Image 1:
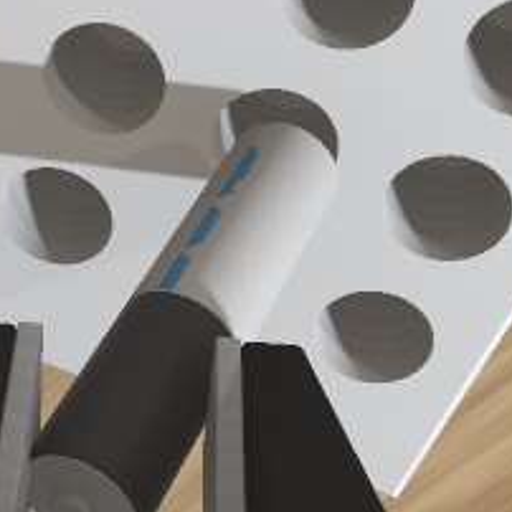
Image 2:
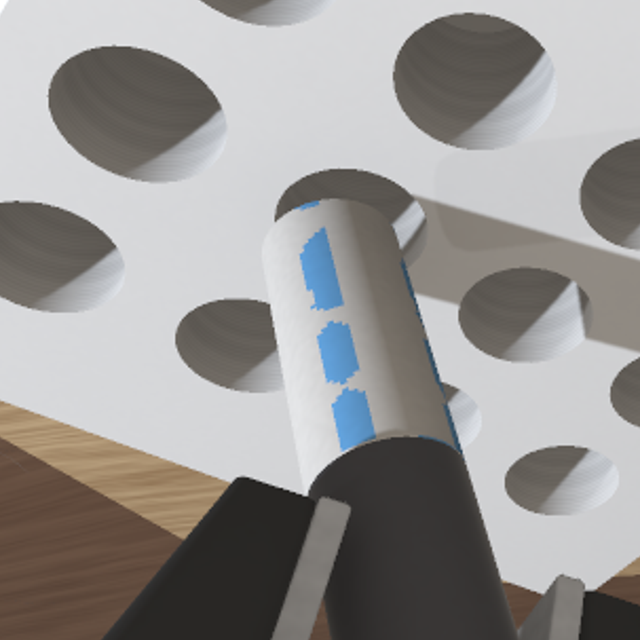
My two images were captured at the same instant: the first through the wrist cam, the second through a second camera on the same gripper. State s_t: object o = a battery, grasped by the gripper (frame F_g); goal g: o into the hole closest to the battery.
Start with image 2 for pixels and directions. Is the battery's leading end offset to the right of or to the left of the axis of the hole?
Left

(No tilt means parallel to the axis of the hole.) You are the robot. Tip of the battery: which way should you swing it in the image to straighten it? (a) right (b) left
a

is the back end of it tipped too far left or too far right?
right

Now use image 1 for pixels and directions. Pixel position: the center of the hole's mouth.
(274, 144)

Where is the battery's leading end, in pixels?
(286, 166)

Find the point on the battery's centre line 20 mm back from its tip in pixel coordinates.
(204, 298)

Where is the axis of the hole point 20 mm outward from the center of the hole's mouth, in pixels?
(247, 264)

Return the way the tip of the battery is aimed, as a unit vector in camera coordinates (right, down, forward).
[0.45, -0.59, 0.67]

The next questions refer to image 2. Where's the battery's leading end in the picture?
(330, 248)

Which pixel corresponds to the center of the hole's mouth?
(352, 227)

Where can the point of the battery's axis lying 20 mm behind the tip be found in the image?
(374, 430)

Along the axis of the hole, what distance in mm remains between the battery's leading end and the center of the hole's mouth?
3.4 mm

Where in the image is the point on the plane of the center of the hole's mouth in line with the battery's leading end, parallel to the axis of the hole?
(335, 221)

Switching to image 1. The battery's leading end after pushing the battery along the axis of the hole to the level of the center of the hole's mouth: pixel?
(289, 147)
